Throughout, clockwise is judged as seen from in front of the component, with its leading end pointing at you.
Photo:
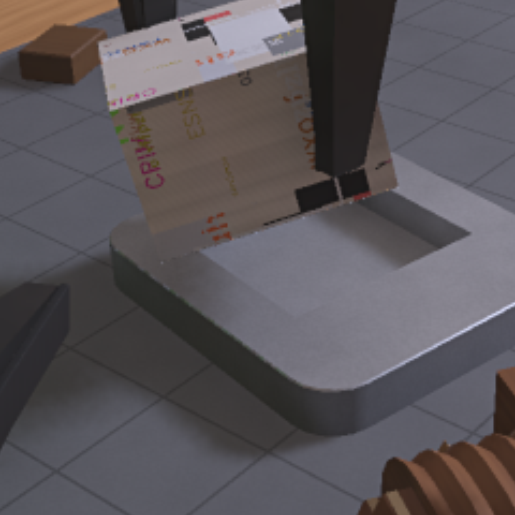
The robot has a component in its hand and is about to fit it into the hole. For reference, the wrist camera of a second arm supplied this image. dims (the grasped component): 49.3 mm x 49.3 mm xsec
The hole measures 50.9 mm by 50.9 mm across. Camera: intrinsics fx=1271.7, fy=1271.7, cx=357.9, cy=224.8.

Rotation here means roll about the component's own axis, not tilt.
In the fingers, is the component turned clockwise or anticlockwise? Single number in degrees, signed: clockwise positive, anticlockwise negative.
-26

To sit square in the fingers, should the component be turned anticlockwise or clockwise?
Clockwise

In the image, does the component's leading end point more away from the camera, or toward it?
Away
